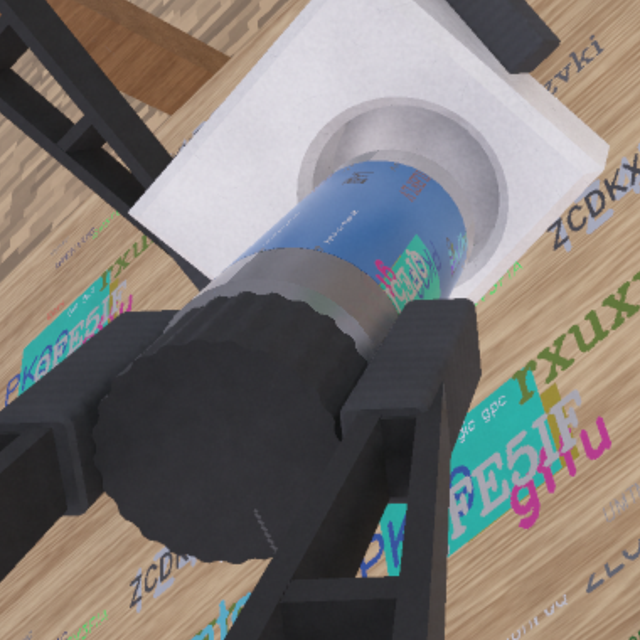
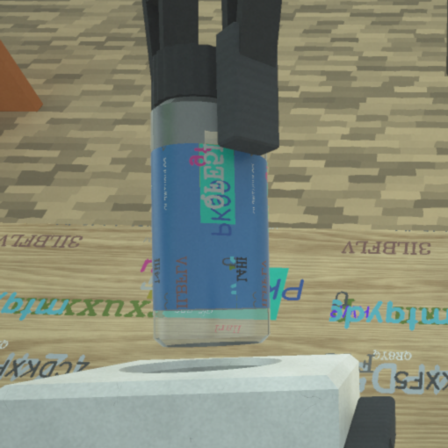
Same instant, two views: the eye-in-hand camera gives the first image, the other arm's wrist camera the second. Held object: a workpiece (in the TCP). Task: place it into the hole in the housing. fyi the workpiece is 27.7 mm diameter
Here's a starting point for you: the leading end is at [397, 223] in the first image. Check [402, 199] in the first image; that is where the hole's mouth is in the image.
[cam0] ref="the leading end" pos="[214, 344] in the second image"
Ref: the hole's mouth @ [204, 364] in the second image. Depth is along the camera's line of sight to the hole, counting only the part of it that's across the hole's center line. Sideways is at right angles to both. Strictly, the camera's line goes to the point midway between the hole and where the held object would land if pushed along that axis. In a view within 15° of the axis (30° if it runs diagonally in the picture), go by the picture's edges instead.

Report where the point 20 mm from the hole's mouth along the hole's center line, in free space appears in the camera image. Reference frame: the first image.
[370, 240]
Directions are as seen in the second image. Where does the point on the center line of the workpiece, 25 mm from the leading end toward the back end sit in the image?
[212, 246]
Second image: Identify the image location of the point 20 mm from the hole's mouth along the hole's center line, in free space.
[203, 284]
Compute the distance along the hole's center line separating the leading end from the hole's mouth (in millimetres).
5 mm
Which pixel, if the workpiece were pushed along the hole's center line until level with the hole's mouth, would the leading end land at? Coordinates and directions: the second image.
[214, 363]
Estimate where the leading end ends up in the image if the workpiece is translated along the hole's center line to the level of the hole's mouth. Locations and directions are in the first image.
[404, 213]
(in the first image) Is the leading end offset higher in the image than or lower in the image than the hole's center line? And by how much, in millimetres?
Lower, 3 mm
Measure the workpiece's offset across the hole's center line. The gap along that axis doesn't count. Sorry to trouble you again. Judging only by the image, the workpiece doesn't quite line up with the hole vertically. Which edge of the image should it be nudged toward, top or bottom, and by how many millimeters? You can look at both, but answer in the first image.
Top, 3 mm
